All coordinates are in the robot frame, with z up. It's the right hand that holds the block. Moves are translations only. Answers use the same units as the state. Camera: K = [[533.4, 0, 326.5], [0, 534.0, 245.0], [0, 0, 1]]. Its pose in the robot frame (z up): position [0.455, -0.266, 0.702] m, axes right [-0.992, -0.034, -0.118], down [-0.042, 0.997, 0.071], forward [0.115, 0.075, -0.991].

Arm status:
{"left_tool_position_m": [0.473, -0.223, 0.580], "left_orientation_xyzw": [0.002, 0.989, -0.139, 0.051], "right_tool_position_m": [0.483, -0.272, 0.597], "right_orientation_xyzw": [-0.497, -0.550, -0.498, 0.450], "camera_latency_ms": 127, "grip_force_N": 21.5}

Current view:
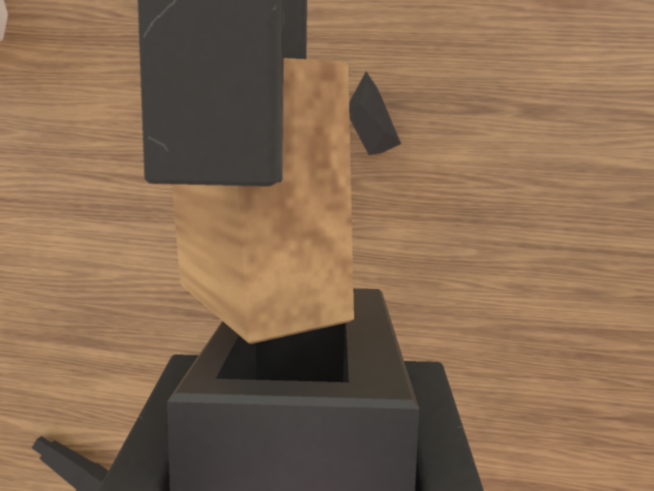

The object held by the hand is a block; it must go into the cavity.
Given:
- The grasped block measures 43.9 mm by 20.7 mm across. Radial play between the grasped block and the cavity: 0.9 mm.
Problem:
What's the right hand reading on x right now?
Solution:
0.483
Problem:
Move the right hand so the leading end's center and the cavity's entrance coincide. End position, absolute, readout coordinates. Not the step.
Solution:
[0.475, -0.266, 0.597]
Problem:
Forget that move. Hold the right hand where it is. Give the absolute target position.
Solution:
[0.483, -0.272, 0.597]
